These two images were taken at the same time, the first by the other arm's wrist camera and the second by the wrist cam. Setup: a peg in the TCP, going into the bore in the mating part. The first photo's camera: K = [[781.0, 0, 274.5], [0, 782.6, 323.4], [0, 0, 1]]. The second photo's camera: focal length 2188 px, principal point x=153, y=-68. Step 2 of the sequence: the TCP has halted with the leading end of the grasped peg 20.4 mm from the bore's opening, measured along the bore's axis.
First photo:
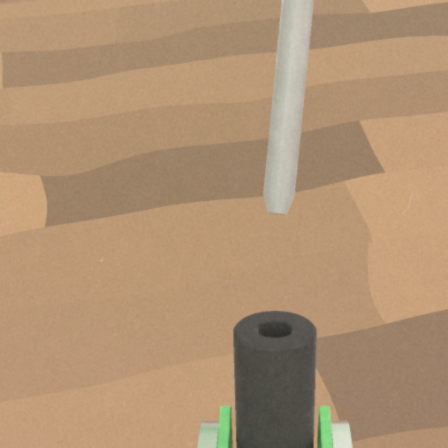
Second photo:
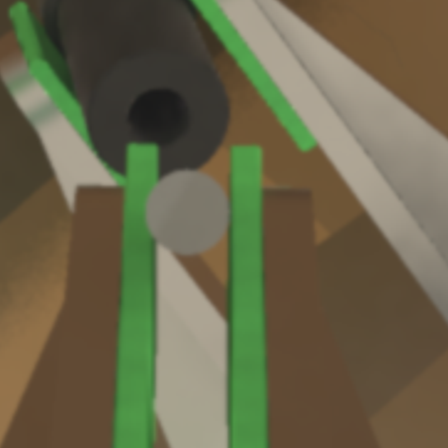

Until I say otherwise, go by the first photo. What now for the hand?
Tilt the peg's rear end 5.6° to the left and 24.8° nearer to the camera, pivoting on its tip. Move the peg 1 mm further from the camera. Then slide it straight in.
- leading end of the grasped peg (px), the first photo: x=277, y=213
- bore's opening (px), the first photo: x=274, y=328
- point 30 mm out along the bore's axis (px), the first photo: x=274, y=148
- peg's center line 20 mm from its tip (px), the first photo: x=290, y=80
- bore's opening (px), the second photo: x=158, y=117
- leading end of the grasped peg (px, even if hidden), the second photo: x=202, y=213
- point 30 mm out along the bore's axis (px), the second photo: x=206, y=248
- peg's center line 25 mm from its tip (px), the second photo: x=198, y=212
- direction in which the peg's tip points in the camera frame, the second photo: [0.03, 0.13, 0.99]
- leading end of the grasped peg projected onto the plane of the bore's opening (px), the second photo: x=170, y=127
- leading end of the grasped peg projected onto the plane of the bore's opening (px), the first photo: x=276, y=332
